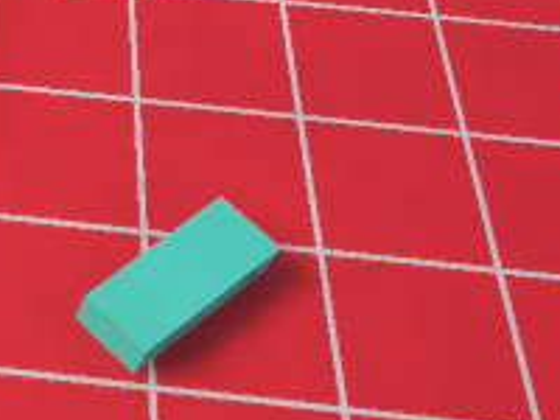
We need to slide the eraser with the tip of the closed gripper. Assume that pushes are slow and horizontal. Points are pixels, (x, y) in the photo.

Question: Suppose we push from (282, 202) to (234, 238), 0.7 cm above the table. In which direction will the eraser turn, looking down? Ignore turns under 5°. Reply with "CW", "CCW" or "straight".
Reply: straight
